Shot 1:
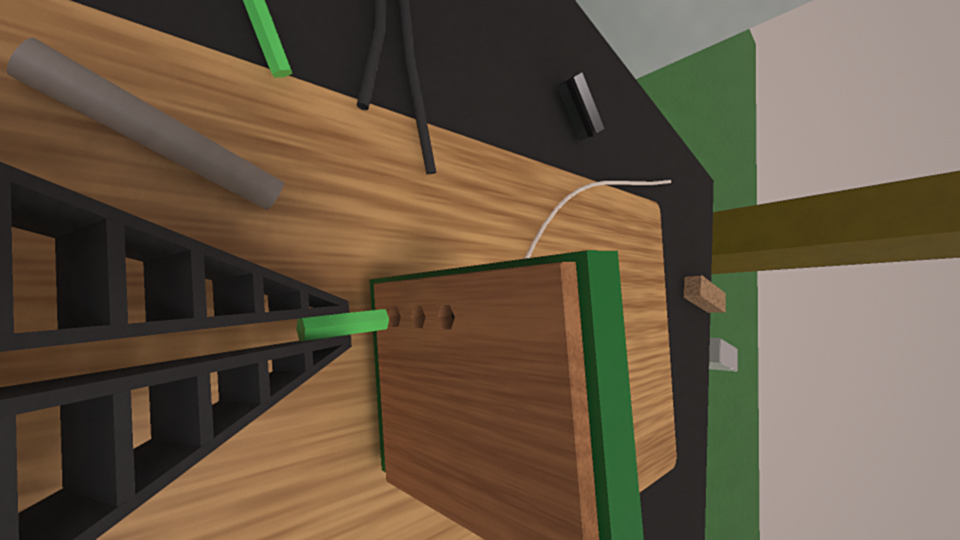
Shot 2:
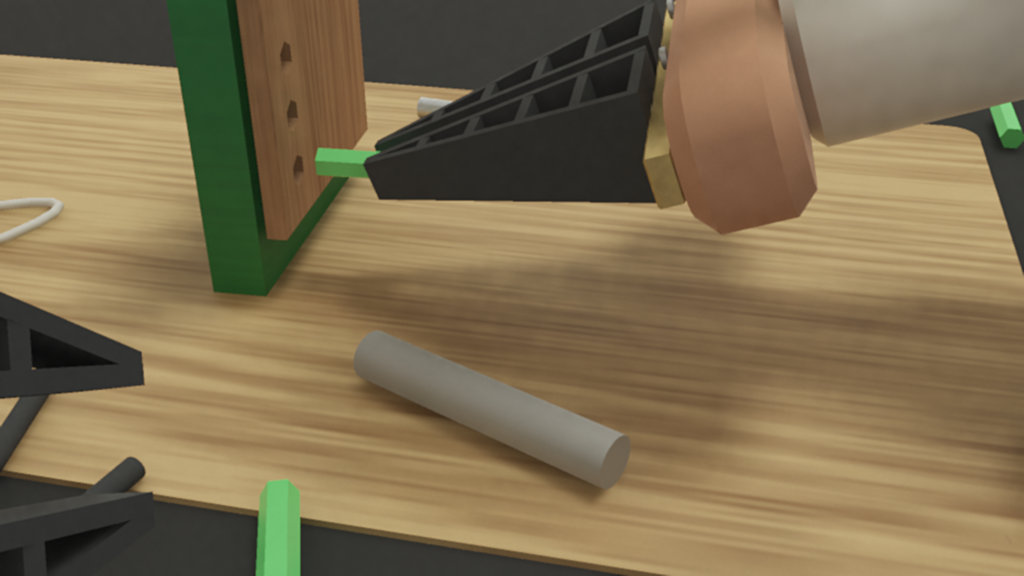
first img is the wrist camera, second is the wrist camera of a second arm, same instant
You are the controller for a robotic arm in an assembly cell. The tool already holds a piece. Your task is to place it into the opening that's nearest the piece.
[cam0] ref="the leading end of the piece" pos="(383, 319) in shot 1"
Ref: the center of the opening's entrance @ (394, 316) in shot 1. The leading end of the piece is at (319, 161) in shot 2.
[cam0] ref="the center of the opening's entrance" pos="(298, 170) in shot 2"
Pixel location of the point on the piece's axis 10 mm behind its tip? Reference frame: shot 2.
(356, 164)

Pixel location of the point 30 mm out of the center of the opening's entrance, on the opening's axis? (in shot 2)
(409, 177)

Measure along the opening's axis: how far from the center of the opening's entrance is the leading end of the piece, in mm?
6 mm

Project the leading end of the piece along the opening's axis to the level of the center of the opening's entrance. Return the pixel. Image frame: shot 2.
(297, 160)

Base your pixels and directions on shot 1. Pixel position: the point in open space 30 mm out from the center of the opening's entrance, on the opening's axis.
(310, 326)

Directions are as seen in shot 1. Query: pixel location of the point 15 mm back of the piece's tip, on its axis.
(341, 324)

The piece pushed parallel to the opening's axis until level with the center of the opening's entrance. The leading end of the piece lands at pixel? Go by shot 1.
(398, 317)

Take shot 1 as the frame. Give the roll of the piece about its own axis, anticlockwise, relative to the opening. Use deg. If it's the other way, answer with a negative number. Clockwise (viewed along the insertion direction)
2

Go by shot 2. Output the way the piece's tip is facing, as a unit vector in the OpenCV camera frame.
[-0.99, -0.08, 0.15]

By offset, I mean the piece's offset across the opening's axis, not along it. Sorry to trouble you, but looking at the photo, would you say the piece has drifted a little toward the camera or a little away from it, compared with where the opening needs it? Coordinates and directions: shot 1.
toward

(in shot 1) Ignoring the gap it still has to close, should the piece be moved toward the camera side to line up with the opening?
No

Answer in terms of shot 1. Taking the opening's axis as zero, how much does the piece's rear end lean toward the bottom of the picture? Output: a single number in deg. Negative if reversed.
0

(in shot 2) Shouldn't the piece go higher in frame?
No

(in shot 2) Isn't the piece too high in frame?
Yes
